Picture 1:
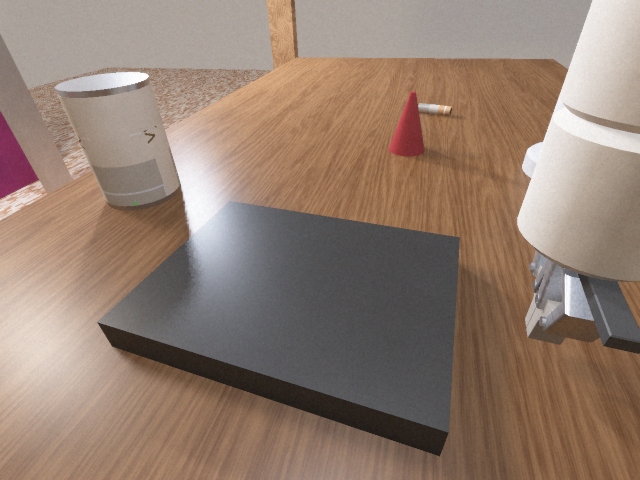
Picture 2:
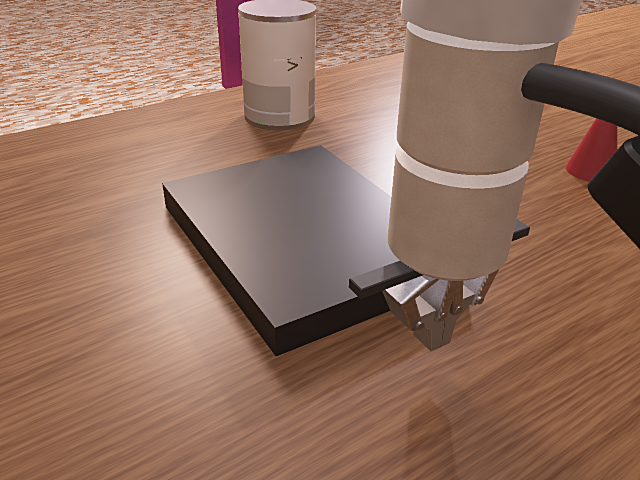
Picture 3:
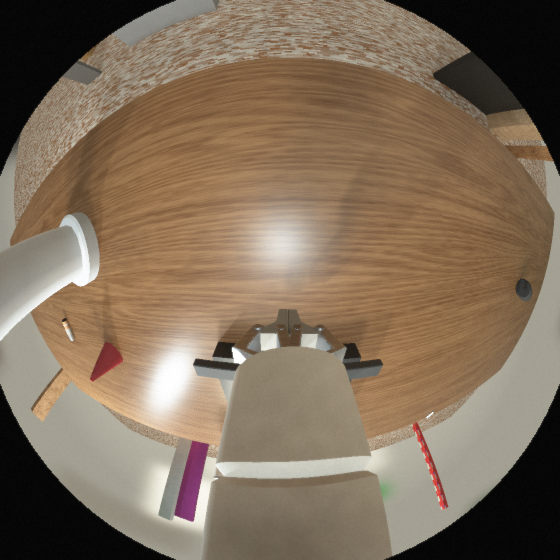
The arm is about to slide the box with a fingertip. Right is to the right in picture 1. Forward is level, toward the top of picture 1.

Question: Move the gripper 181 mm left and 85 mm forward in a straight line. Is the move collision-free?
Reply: No.
